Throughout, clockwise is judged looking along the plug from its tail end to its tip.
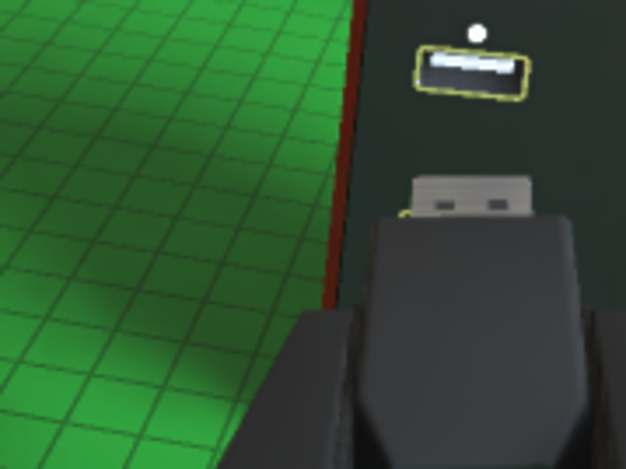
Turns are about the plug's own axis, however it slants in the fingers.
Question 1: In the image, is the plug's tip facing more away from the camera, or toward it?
away

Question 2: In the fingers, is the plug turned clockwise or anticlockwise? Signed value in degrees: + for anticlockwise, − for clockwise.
0.7
